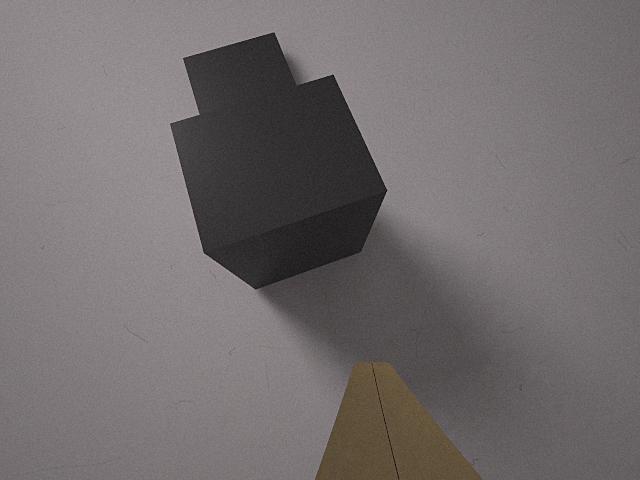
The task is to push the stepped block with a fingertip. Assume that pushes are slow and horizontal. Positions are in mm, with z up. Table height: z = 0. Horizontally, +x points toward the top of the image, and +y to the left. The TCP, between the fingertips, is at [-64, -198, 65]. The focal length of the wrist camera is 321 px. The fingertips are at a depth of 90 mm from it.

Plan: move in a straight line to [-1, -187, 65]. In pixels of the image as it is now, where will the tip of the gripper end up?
[328, 167]

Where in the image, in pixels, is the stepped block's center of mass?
[276, 175]

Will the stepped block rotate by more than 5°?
Yes.
